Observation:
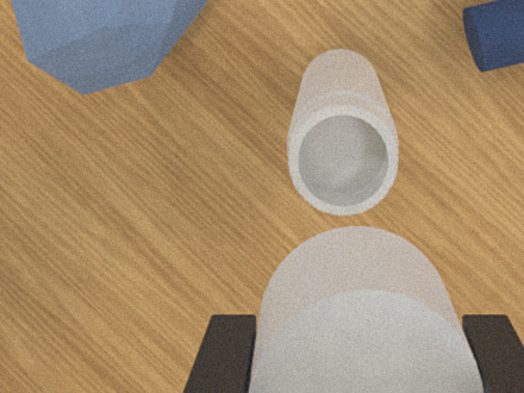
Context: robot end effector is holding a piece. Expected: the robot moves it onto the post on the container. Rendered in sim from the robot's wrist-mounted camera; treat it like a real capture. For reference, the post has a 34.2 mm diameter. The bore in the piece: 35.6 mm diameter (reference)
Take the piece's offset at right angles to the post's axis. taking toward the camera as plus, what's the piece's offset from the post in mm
-10.6 mm
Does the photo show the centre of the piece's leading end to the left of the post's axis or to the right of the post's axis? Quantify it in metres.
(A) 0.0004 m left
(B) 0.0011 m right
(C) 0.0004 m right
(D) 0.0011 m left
B
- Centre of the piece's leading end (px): [355, 323]
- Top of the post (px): [343, 160]
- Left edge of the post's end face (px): [290, 163]
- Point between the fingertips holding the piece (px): [359, 340]
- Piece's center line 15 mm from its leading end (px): [362, 376]
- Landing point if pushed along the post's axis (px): [348, 195]
